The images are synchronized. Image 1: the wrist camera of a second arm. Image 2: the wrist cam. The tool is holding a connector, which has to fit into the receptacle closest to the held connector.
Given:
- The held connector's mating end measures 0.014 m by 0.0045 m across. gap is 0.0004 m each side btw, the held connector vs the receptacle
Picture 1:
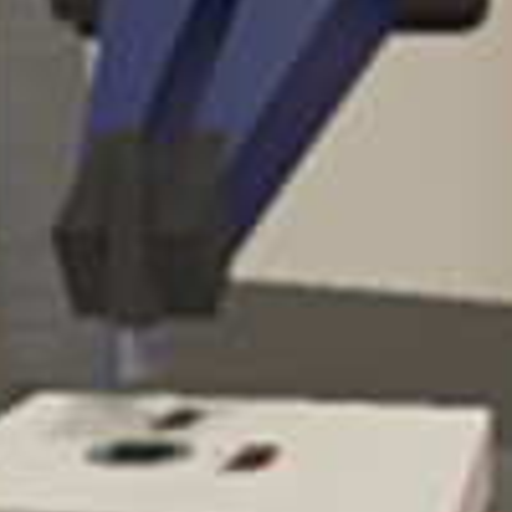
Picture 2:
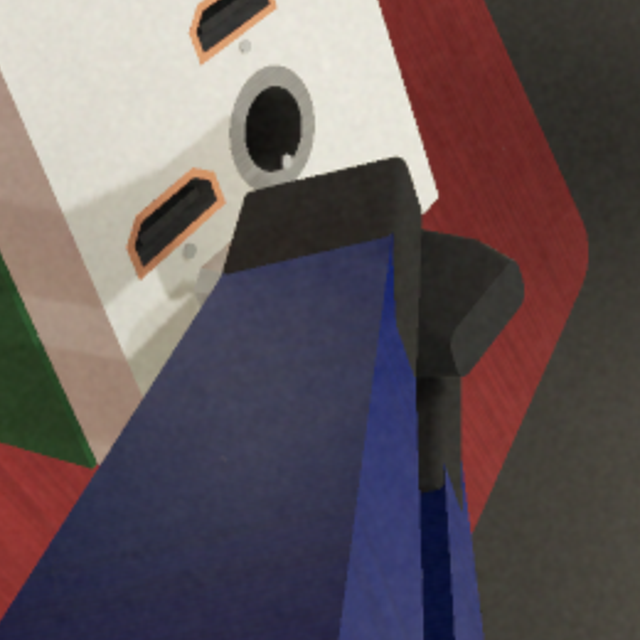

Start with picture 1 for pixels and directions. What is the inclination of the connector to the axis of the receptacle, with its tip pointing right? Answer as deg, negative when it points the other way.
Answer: 1.0
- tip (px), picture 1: (147, 374)
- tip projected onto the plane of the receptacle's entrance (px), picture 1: (148, 417)
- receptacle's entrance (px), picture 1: (178, 419)
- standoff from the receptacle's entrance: 7.6 mm
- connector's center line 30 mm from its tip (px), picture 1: (137, 200)
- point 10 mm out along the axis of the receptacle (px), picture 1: (176, 362)
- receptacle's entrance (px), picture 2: (174, 215)
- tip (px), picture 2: (230, 258)
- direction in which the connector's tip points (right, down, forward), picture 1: [0.04, 0.97, 0.26]
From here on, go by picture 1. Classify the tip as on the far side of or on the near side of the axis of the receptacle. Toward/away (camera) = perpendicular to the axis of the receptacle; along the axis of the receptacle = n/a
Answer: far side
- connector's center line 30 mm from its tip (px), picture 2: (420, 301)
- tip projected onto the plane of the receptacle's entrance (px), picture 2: (187, 252)
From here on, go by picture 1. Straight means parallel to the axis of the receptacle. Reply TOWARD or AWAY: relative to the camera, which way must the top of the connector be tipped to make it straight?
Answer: TOWARD
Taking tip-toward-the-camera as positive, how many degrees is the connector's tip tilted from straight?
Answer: 3.6 degrees
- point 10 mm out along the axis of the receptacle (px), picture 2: (231, 222)
